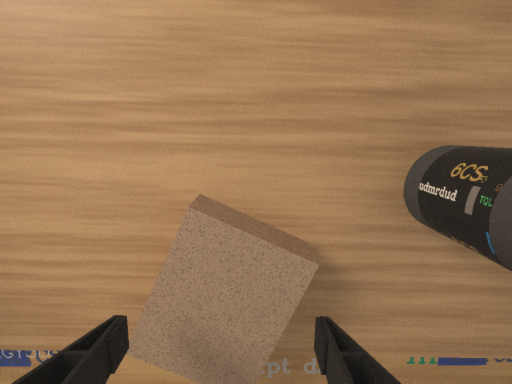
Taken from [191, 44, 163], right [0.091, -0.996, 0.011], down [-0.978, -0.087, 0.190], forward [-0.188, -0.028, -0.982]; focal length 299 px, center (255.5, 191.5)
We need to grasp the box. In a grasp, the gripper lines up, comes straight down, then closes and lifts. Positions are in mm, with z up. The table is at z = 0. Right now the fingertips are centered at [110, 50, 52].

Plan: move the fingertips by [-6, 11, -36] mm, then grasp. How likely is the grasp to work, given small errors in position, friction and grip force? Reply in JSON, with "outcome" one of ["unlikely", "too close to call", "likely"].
{"outcome": "unlikely"}

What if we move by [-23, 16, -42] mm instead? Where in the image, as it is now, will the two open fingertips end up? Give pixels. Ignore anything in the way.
[130, 316] and [266, 317]

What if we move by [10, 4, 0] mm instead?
[120, 307] and [309, 309]

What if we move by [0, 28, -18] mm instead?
[84, 302] and [248, 303]

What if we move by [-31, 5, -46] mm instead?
[151, 327] and [283, 327]
